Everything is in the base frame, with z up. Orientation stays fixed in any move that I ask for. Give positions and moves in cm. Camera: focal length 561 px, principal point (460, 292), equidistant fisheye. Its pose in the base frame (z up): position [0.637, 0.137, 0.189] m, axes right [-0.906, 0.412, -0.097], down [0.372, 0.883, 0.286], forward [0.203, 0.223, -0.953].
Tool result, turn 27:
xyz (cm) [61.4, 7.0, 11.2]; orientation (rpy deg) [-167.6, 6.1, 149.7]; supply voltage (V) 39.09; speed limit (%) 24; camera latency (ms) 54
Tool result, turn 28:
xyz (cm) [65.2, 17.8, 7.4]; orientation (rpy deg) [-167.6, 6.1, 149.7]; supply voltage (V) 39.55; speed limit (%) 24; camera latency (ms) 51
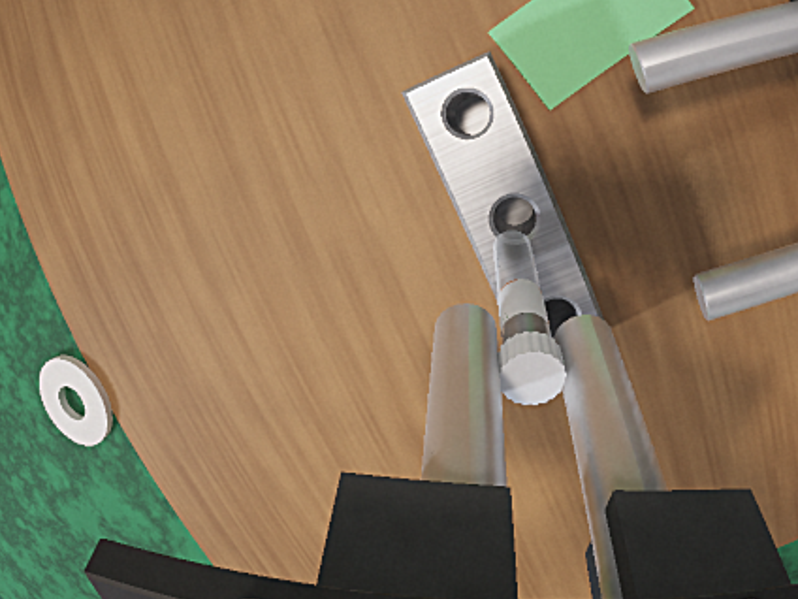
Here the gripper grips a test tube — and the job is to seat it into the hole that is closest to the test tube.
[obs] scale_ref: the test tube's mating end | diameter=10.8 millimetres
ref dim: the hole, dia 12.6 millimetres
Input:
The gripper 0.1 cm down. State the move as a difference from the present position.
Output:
[0.0, 0.0, -0.1]
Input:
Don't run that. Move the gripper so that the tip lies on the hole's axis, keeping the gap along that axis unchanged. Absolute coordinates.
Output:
[64.8, 17.1, 7.4]
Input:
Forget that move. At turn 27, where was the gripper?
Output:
[61.4, 7.0, 11.2]
